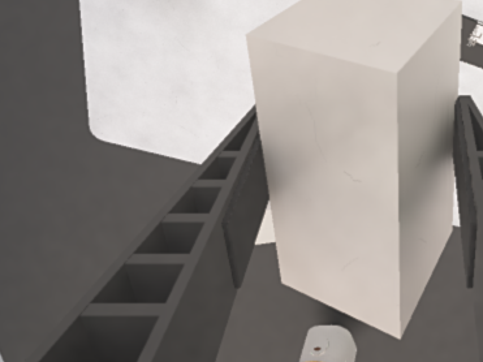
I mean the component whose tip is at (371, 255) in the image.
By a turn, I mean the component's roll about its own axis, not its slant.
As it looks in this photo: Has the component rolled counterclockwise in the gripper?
no

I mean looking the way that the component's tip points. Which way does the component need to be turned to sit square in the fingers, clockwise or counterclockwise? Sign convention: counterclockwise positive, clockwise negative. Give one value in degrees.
25

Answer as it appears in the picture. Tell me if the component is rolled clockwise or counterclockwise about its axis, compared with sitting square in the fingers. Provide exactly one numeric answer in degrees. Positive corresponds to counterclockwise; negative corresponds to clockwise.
-25
